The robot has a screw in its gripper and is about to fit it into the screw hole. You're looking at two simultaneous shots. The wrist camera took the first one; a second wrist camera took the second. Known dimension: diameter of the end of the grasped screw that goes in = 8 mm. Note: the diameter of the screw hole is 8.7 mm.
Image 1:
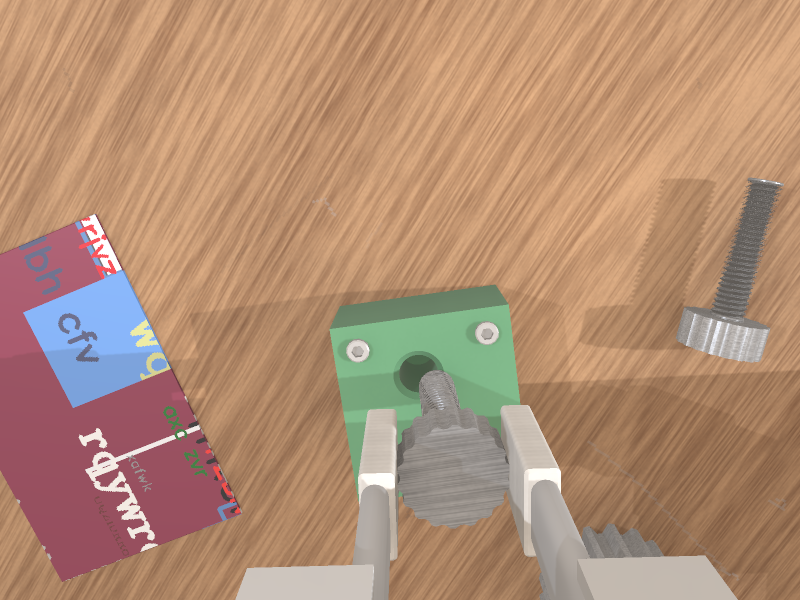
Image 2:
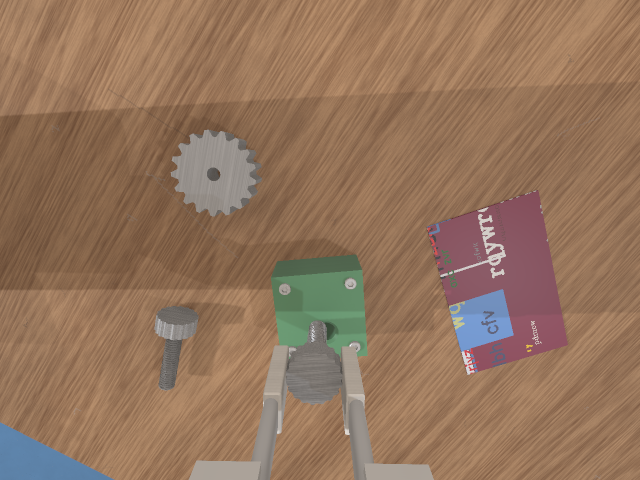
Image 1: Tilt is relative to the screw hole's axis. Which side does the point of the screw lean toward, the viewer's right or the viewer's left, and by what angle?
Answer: The viewer's left, 2°
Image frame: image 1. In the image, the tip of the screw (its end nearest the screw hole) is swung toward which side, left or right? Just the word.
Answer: left
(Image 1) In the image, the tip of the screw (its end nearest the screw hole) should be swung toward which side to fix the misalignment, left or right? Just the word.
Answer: right
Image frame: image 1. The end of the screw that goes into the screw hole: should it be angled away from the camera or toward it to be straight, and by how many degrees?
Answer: Away from the camera, 4°
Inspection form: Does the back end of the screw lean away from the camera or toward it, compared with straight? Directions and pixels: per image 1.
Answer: The back end leans 4° away from the camera.
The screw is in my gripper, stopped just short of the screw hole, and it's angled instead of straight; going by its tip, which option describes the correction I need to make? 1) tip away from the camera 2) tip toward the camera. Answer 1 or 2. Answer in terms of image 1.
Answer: 1
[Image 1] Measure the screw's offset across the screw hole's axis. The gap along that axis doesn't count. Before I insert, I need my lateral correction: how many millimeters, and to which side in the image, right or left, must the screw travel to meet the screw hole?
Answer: 3.7 mm, left
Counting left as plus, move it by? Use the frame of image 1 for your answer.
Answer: 3.7 mm
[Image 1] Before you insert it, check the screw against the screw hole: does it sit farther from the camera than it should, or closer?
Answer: Farther
